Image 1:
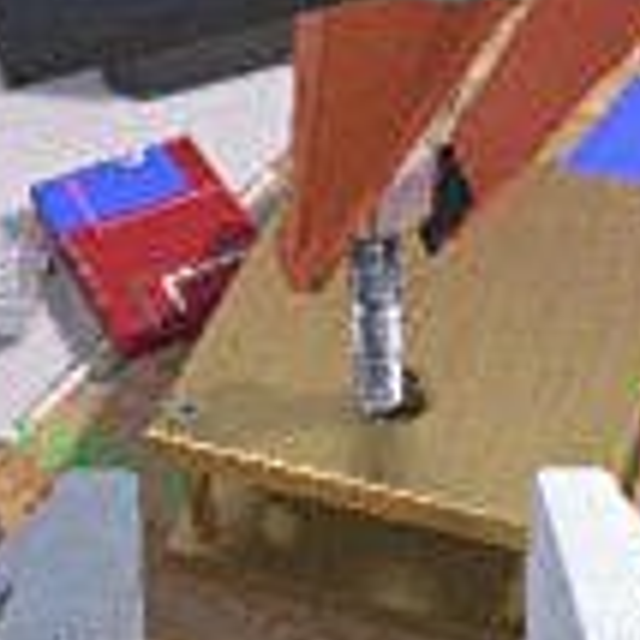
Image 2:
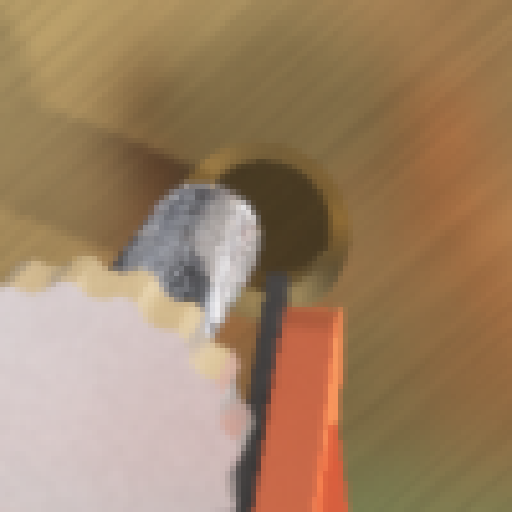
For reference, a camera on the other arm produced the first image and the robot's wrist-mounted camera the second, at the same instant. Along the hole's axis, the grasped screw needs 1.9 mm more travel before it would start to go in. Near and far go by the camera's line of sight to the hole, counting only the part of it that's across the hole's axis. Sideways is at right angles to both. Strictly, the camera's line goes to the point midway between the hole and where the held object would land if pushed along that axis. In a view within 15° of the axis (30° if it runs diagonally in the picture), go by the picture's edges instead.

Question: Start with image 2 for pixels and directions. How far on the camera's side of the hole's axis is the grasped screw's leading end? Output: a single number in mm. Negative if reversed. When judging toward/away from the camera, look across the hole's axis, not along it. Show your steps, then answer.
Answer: Image 2: leading end at [204, 237], hole at [261, 231]
Image 1: leading end at [377, 394], hole at [397, 393]
Let g be the gap along the axis, d the offset away from image 2's camera, and s the offset to the right in image 2
s ≈ -3.1 mm
In image 2 it looks 2.4 mm out along the axis: 0.28 g + 0.96 d + 0.03 s = 2.4
In image 1 it looks -0.1 mm out along the axis: 0.69 g - 0.72 d - 0.02 s = -0.1
Solving: g = 1.9 mm, d = 2.0 mm
Answer: -2.0
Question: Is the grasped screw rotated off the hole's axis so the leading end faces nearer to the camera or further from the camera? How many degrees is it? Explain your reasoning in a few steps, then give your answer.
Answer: If it were straight, the grasped screw would be seen about 17° from end-on
It's seen about 17° from end-on
Its rear end leans 17 - 17 = 0°
Answer: 0°
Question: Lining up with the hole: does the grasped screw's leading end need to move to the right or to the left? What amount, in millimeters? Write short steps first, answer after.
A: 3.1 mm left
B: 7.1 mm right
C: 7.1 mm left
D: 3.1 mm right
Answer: Leading end at [204, 237], hole at [261, 231]
Gap along the axis ≈ 1.9 mm
Pushed straight in, it lands at [208, 230]
Its miss has a component of 44.6 px to the left
Scale that way ≈ 14.27 px/mm
Offset = 44.6 / 14.27 = 3.1 mm
Answer: D
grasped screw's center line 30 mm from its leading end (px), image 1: [373, 256]
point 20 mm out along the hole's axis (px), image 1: [395, 304]
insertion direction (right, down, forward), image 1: [0.04, 0.74, 0.67]
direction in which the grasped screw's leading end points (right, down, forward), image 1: [0.04, 0.74, 0.67]
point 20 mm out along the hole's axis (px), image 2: [215, 310]
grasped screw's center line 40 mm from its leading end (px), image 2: [83, 421]
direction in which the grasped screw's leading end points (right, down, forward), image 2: [0.08, -0.05, 0.99]
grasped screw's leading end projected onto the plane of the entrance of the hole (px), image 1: [377, 402]
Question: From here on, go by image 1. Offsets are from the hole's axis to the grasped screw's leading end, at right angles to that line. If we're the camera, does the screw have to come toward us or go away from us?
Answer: away from us
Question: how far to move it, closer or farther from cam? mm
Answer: farther, 1.9 mm
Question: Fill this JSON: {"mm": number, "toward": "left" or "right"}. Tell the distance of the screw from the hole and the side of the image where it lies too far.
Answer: {"mm": 3.2, "toward": "left"}
